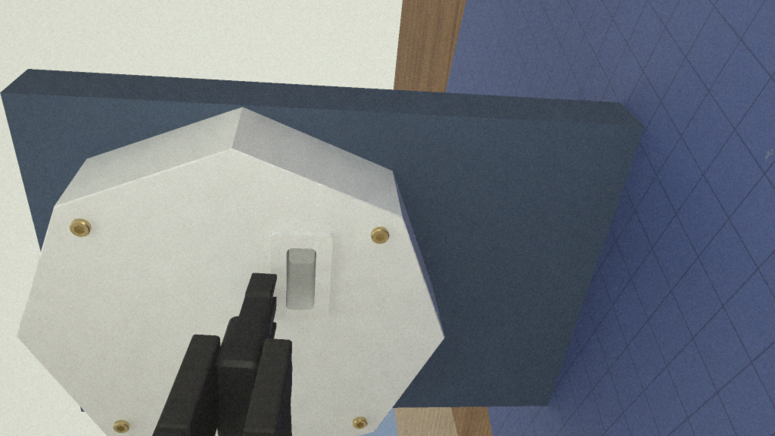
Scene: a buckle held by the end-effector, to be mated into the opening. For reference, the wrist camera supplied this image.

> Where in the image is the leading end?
x=264, y=301

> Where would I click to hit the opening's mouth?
x=300, y=280

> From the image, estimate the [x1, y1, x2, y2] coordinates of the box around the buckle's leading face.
[251, 272, 276, 327]

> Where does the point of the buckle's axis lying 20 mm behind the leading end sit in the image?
x=251, y=349

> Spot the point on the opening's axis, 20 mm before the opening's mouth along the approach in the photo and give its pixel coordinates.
x=298, y=331

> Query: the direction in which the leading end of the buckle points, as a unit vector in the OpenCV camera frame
[-0.02, -0.47, 0.88]

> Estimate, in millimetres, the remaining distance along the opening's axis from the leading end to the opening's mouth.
2.0 mm

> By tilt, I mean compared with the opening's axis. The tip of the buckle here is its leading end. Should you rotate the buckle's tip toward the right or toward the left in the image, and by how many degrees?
Toward the left, 5°

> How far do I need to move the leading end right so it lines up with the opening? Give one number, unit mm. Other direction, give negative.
9.3

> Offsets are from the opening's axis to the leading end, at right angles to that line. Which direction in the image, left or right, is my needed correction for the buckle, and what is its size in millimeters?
Right, 9.3 mm

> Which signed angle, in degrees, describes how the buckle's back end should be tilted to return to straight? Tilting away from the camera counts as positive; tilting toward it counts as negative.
+4°

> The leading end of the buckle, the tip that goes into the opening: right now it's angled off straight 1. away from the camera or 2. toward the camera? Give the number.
1

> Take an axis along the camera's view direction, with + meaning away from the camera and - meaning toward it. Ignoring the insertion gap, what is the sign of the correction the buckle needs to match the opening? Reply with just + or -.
-

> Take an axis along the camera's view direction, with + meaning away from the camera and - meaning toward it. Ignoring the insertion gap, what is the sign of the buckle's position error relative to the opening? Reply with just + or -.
+

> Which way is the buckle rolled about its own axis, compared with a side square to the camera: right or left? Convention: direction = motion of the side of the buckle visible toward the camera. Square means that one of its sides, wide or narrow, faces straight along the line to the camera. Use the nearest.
Left
